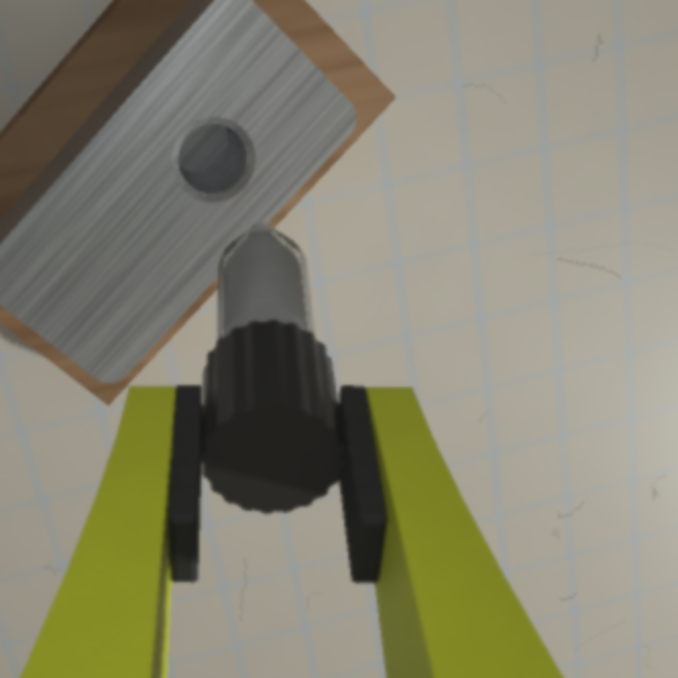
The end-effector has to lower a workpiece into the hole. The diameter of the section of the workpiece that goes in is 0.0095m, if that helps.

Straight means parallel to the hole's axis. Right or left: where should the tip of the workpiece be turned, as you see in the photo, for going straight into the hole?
left
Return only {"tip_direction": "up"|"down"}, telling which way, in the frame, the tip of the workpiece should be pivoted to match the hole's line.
{"tip_direction": "down"}
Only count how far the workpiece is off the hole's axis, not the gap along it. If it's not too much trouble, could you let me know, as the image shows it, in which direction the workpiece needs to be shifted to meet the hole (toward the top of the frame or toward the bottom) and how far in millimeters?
Toward the top of the frame, 1.0 mm
